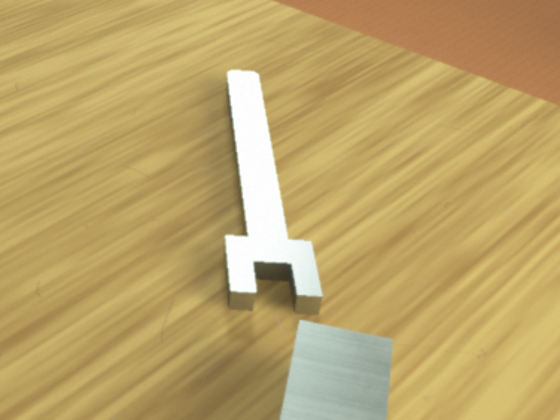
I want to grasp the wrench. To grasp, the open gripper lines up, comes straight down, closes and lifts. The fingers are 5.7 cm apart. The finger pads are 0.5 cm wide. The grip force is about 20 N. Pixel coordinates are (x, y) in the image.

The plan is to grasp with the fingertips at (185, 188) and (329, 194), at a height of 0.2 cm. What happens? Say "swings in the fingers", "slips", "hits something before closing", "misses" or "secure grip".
secure grip
